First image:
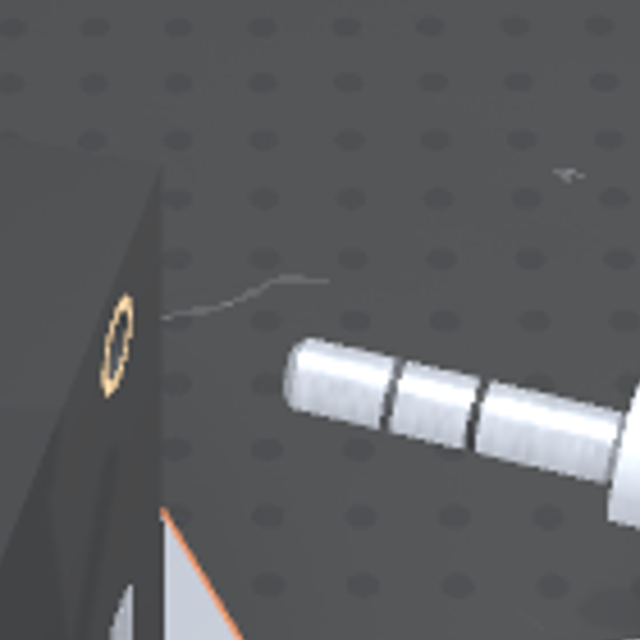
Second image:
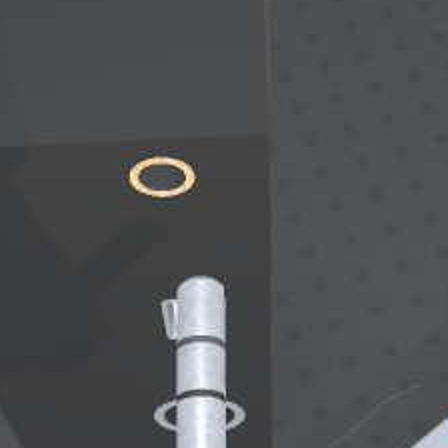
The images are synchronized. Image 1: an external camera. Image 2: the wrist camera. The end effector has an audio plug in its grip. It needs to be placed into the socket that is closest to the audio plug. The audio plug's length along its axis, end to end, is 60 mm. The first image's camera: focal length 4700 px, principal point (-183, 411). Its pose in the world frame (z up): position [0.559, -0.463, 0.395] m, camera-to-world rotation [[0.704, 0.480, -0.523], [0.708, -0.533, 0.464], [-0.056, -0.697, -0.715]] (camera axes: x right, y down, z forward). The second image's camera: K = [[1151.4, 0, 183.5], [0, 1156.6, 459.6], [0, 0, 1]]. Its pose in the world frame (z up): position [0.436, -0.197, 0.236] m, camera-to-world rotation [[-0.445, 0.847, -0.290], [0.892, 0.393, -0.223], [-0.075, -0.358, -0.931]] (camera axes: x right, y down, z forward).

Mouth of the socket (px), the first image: (117, 345)
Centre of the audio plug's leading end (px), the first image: (289, 370)
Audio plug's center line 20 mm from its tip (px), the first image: (511, 423)
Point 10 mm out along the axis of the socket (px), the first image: (227, 366)
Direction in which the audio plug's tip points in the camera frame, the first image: [-0.95, -0.23, 0.22]
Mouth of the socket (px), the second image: (162, 177)
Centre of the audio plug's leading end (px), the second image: (200, 283)
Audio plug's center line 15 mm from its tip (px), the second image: (201, 387)
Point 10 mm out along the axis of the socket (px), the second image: (161, 240)
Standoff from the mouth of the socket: 14.3 mm
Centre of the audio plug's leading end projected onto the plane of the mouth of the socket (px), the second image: (199, 193)
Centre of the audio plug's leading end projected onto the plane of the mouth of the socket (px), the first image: (132, 340)
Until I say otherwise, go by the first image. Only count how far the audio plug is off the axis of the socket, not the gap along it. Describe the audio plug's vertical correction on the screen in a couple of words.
Move it down
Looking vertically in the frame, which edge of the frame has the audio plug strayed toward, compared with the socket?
The top edge
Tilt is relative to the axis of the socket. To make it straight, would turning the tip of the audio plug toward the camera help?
No
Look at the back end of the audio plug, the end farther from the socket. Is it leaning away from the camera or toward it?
Away
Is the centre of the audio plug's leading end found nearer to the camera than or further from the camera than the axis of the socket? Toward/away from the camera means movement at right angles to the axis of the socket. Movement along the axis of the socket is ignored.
Further
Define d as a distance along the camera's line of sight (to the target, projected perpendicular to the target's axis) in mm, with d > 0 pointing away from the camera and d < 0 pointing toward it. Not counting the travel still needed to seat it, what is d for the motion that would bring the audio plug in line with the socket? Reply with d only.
-6.4
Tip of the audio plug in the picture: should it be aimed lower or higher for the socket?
lower
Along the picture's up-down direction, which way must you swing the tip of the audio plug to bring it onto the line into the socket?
Downward
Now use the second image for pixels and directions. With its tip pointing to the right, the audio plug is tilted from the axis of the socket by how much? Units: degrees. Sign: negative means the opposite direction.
0
